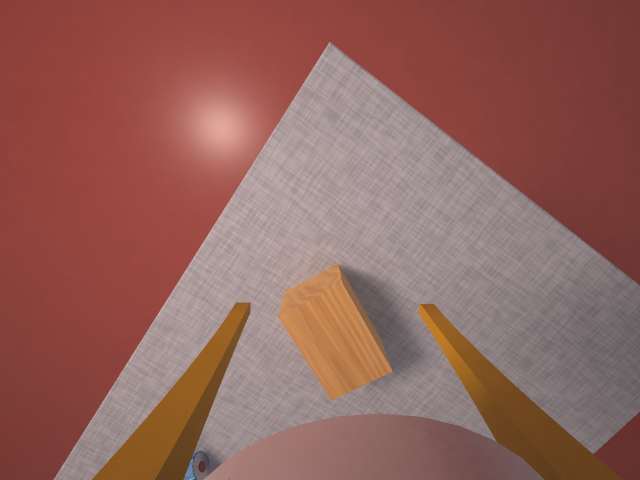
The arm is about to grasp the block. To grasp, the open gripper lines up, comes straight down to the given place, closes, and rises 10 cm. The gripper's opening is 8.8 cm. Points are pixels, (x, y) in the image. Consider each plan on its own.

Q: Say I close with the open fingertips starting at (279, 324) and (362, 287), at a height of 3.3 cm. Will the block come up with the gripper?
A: Yes.

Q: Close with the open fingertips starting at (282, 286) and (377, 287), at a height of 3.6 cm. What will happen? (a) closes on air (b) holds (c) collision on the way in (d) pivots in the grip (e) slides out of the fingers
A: e

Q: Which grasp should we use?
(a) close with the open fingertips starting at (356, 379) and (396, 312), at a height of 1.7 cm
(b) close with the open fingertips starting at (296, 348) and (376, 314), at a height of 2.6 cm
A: (b)
